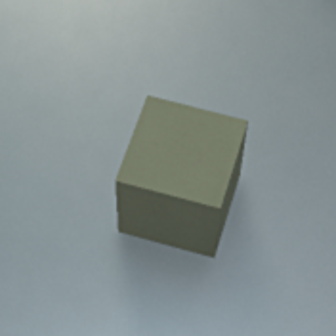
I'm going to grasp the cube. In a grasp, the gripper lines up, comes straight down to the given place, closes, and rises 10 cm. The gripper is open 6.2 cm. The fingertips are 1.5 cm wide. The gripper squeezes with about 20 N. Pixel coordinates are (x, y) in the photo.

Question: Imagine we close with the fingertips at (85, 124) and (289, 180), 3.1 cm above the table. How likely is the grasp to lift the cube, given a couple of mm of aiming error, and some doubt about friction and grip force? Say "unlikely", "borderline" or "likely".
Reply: borderline
